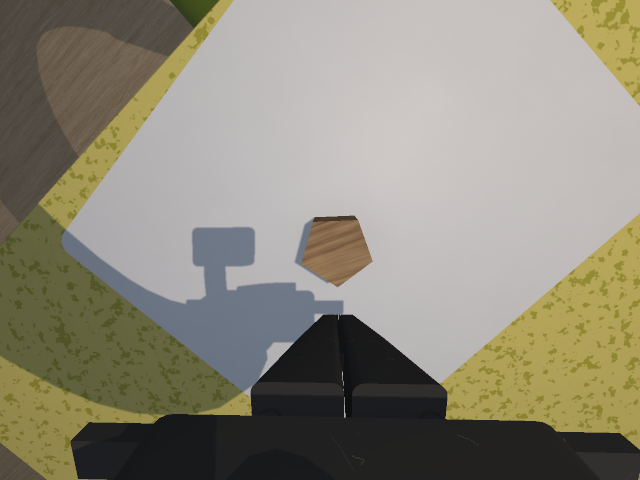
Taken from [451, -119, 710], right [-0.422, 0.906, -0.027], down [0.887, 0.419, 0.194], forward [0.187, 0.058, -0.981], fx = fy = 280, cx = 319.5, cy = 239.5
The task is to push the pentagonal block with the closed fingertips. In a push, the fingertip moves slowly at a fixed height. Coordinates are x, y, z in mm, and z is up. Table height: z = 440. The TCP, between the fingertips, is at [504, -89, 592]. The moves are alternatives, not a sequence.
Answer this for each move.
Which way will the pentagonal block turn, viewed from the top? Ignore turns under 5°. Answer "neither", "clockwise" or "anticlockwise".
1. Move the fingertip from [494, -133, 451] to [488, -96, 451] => clockwise
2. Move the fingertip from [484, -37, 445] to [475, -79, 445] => anticlockwise
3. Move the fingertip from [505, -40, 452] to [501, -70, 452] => neither
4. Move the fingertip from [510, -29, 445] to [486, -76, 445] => anticlockwise
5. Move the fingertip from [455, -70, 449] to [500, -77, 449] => clockwise
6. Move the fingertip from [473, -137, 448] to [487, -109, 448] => neither
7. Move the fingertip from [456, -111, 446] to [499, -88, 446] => neither
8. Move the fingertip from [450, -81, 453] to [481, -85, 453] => neither
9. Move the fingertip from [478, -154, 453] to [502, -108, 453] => anticlockwise
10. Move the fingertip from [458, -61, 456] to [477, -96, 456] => anticlockwise
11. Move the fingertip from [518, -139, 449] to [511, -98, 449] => anticlockwise
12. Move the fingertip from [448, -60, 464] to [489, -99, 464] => anticlockwise
